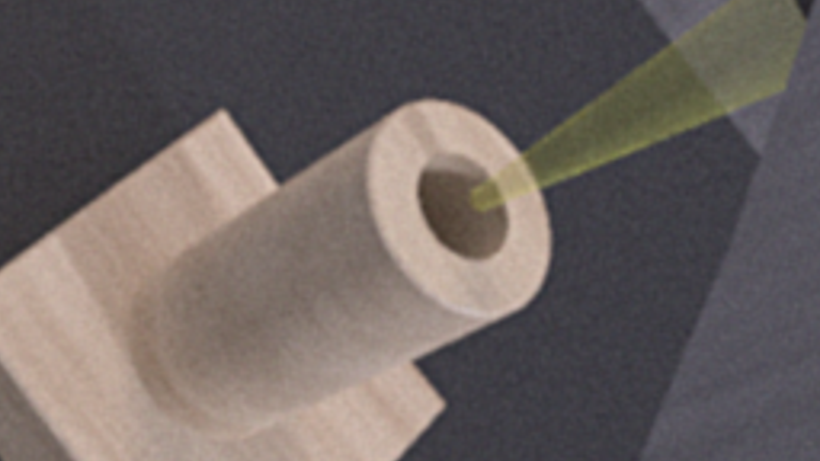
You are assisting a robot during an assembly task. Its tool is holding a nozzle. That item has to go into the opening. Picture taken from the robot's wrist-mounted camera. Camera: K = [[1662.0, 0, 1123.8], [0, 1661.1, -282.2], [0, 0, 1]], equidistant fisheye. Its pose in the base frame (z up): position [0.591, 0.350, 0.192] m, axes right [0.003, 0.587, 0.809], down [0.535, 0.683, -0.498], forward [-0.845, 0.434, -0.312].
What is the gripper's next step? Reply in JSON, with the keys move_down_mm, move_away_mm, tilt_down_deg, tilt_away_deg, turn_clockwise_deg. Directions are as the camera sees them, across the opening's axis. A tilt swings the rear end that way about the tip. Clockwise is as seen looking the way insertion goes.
{"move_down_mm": -0.2, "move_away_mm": -0.3, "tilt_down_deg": 0, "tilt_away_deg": 0, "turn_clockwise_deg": 0}
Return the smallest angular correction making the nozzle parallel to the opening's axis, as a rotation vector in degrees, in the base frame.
[0, 0, 0]
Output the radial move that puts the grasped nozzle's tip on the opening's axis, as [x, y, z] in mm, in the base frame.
[0.1, -0.4, 0.0]
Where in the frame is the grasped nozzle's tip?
(477, 201)
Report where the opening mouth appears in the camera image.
(463, 206)
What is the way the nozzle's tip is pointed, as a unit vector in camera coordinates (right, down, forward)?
[-0.81, 0.49, 0.32]
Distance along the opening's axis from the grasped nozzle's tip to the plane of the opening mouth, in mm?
1.9 mm
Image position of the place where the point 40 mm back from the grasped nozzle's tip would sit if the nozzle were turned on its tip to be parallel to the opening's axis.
(765, 37)
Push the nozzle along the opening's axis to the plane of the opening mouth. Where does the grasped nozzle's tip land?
(466, 207)
